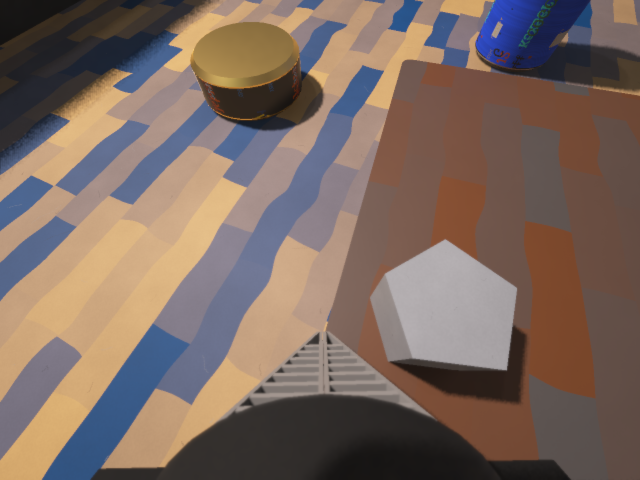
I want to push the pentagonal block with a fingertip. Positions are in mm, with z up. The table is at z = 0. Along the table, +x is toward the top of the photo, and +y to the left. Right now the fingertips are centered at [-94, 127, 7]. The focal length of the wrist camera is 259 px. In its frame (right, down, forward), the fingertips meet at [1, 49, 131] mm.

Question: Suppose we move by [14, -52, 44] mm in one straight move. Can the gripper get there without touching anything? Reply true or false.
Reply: false
